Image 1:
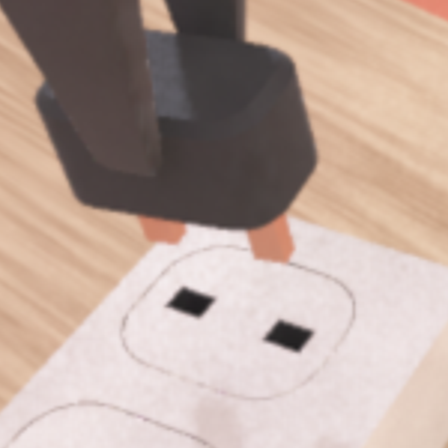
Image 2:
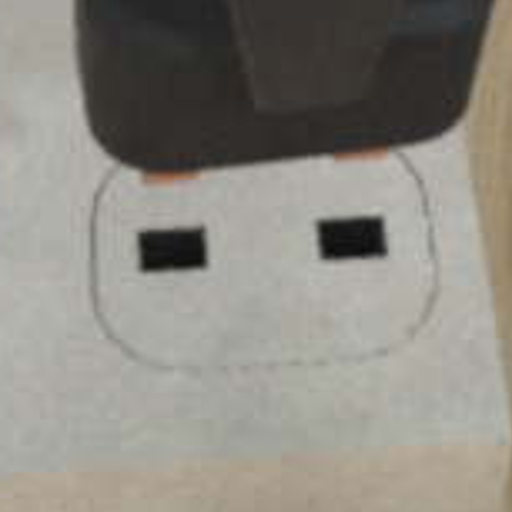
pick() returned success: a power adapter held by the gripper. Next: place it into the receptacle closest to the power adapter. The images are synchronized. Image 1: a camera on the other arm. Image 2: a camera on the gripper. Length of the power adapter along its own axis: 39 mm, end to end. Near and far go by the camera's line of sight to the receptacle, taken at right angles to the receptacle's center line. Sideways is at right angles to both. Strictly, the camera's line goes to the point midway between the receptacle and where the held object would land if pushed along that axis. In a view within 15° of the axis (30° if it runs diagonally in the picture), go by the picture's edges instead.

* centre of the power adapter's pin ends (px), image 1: (221, 246)
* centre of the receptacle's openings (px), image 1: (239, 318)
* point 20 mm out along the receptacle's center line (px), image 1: (219, 244)
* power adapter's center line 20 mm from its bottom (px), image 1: (192, 162)
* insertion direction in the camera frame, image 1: [0.00, 0.71, 0.70]
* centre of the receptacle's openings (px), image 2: (262, 243)
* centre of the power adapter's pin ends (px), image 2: (262, 159)
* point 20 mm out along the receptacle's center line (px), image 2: (261, 151)
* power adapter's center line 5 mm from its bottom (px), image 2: (265, 133)
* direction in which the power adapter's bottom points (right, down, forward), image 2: [-0.07, 0.64, 0.76]
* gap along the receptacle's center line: 19 mm
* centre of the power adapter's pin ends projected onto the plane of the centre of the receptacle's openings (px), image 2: (263, 246)
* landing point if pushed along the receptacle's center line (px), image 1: (239, 317)

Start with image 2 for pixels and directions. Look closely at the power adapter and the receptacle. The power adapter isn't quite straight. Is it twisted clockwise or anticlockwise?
anticlockwise

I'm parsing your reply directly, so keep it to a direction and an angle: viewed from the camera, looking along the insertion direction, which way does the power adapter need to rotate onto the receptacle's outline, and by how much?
clockwise 6.6°

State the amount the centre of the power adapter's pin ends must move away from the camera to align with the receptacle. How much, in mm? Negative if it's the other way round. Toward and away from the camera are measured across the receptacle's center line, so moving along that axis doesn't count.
0

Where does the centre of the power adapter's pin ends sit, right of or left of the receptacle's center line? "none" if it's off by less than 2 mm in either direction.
none

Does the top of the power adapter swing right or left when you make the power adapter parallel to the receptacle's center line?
left

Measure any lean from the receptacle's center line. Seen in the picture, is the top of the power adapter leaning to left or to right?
right

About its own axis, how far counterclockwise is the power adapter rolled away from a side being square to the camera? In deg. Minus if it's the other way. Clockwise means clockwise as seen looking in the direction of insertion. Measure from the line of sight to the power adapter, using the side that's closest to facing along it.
15.7

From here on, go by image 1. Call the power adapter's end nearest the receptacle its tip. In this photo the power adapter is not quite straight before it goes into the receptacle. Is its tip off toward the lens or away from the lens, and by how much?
Toward the lens, 2.6°

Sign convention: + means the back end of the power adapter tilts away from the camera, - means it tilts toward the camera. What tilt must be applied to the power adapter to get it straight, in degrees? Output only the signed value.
-2.6
